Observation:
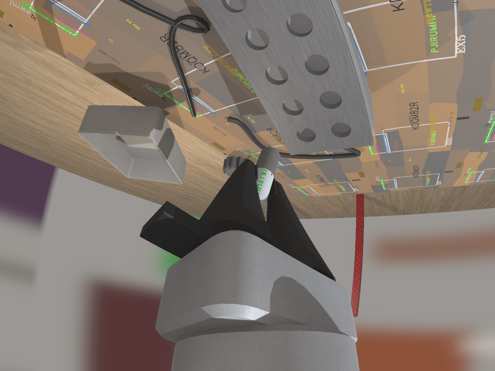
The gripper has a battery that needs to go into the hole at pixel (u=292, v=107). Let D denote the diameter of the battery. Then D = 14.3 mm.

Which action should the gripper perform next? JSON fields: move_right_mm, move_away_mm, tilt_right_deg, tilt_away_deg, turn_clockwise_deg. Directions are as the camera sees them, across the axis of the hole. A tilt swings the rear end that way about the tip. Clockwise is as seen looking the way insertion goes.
{"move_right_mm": 6.9, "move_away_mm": -11.1, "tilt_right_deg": 1, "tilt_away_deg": 8, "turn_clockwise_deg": 0}
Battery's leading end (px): (270, 154)
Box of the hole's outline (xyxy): [282, 99, 303, 115]
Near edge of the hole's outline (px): (295, 99)
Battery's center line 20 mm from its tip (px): (263, 173)
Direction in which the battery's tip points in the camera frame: [0.28, -0.73, 0.63]
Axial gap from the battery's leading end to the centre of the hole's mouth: 44 mm
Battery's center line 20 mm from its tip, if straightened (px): (263, 176)
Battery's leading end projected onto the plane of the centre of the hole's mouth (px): (282, 115)
